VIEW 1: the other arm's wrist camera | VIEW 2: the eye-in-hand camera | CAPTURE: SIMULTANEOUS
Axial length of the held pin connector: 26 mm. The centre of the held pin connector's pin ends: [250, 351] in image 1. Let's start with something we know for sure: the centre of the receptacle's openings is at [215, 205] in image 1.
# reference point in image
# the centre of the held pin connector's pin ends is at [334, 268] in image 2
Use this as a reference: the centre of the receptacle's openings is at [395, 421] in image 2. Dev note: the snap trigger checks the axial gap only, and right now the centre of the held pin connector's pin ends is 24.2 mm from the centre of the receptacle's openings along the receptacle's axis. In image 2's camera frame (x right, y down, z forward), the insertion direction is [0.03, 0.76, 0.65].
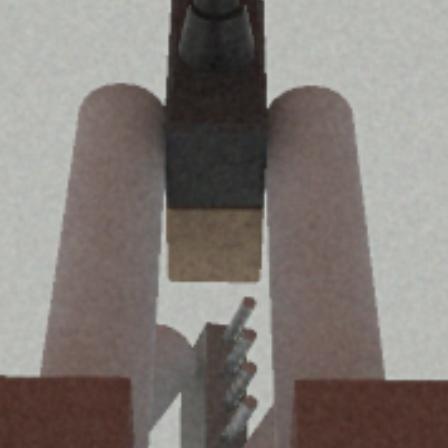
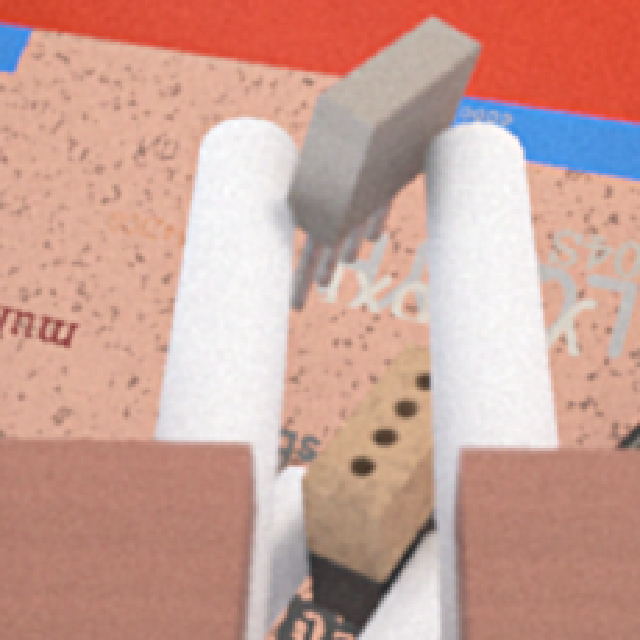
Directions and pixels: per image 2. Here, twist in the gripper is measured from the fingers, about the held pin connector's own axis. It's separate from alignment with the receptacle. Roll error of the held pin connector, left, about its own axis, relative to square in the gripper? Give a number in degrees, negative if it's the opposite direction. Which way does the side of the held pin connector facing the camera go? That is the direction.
31

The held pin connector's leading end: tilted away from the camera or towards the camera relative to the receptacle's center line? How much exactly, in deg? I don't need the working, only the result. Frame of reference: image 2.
1° away

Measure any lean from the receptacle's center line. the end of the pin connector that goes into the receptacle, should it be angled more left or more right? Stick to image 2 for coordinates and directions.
right

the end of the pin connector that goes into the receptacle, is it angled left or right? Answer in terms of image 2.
left

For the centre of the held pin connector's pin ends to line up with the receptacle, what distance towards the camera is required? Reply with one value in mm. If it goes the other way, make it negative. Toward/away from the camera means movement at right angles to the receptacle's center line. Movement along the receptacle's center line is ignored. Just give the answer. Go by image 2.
-0.2
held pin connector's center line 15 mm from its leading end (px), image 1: [219, 402]
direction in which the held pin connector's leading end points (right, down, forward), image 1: [0.28, -0.60, -0.75]
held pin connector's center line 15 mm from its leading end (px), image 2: [373, 158]
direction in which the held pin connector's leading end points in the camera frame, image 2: [-0.27, 0.73, 0.63]
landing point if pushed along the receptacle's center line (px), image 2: [344, 424]
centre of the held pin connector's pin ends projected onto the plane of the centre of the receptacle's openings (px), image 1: [255, 224]

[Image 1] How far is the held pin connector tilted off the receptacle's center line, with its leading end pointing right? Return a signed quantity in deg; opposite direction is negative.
15

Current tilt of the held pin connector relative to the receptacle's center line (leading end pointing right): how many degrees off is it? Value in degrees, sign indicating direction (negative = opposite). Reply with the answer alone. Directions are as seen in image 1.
15
